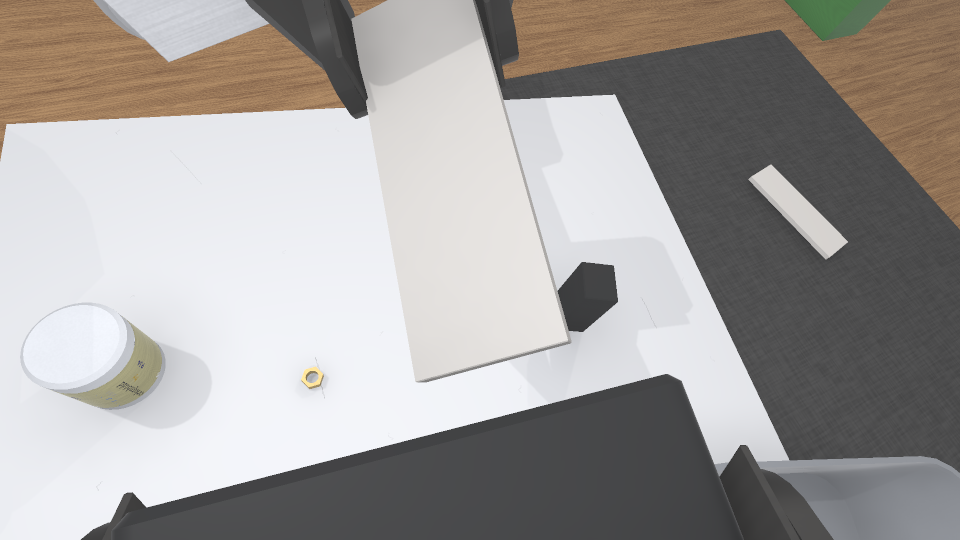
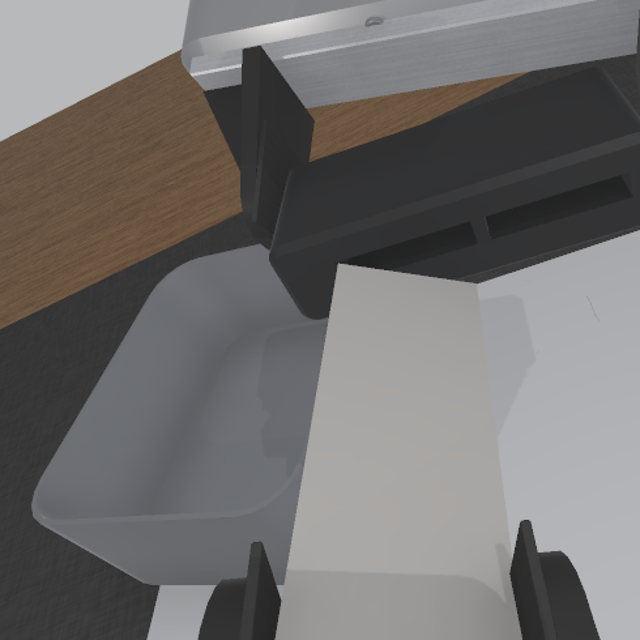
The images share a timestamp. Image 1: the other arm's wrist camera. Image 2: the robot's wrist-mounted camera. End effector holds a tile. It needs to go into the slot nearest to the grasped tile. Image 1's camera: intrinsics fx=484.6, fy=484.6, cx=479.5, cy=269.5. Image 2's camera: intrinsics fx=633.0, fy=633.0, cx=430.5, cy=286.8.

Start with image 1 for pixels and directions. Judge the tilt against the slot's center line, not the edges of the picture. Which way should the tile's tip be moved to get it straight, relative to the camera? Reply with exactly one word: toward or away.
toward

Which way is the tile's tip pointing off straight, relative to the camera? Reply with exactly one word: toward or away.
away

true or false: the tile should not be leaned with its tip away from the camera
true

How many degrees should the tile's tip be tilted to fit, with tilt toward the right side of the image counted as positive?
2°
